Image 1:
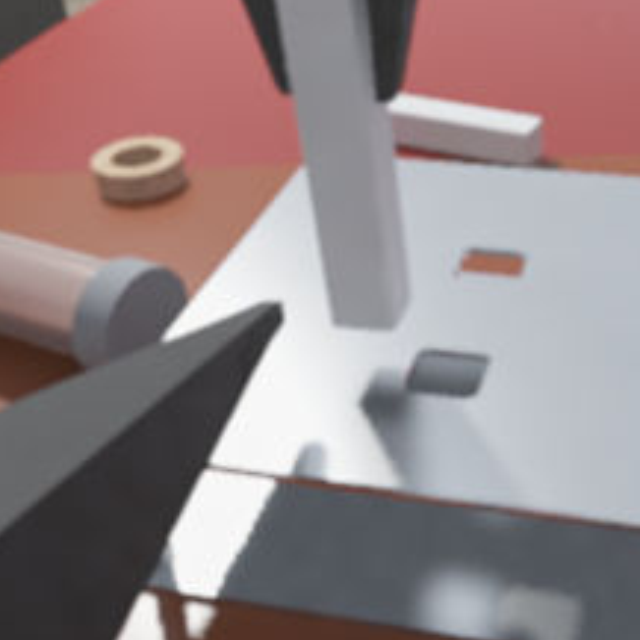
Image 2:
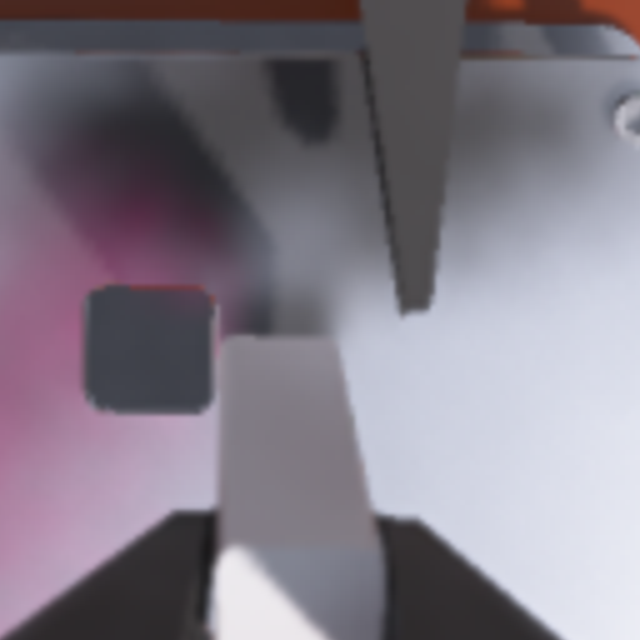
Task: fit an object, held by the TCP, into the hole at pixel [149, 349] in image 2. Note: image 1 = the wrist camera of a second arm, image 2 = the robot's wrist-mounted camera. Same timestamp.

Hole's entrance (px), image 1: (446, 372)
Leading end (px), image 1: (372, 311)
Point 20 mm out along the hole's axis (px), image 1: (440, 265)
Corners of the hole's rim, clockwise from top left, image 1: (420, 346), (491, 354), (475, 399), (400, 390)
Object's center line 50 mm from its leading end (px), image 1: (328, 5)
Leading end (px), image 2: (278, 395)
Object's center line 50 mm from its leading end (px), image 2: (296, 586)
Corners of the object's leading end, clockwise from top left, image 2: (219, 335), (340, 337), (336, 454), (216, 451)
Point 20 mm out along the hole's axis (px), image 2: (132, 406)
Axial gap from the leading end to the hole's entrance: 9.1 mm
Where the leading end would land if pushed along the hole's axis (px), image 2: (280, 370)
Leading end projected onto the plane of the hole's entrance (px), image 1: (376, 357)

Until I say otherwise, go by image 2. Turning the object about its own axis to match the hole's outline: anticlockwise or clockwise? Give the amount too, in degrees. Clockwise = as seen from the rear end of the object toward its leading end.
Anticlockwise, 1°

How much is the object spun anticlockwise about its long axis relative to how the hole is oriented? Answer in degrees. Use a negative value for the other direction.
-1

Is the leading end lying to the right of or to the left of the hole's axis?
Right

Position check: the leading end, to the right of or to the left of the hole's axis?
Right

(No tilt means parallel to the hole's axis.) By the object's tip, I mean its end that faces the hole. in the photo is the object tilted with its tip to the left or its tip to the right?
left

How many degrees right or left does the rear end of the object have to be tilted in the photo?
2° left.
